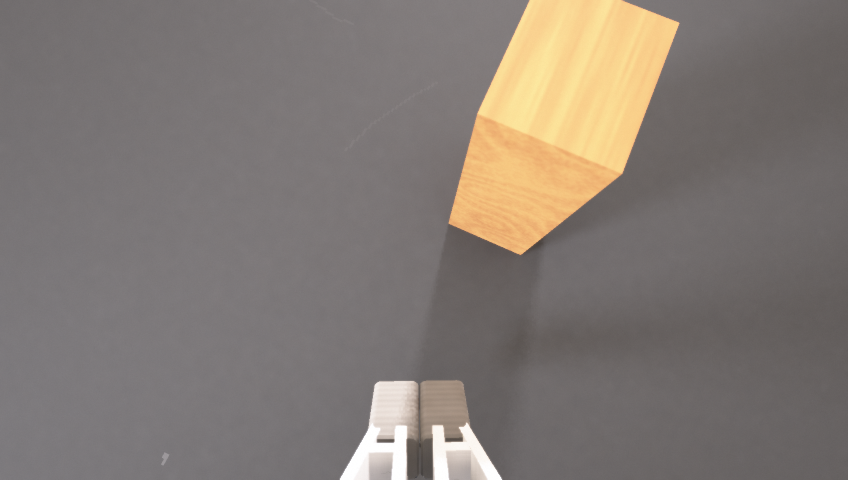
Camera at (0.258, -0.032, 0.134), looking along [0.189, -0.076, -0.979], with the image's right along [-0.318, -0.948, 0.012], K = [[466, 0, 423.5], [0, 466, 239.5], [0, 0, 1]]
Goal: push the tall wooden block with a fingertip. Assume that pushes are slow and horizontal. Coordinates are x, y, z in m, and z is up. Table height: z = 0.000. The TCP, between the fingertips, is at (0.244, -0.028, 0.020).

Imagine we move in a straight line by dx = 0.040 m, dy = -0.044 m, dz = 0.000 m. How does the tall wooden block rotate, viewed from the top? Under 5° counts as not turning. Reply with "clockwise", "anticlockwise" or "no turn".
anticlockwise

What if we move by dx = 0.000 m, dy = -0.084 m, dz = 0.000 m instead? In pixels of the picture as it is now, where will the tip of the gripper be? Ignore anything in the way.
(743, 284)

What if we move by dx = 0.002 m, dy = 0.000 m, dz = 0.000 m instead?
(416, 389)
